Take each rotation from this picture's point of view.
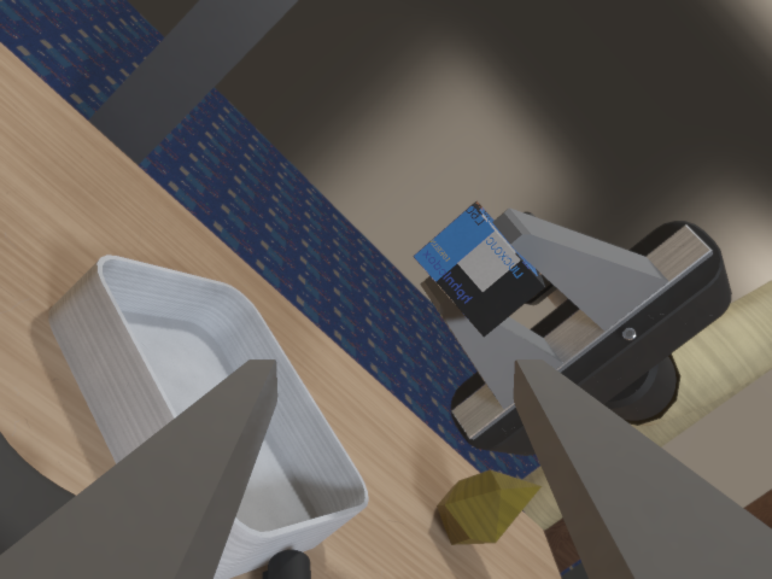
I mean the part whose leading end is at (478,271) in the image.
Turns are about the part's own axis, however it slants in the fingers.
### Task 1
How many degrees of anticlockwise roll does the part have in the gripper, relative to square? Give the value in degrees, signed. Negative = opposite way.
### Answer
0
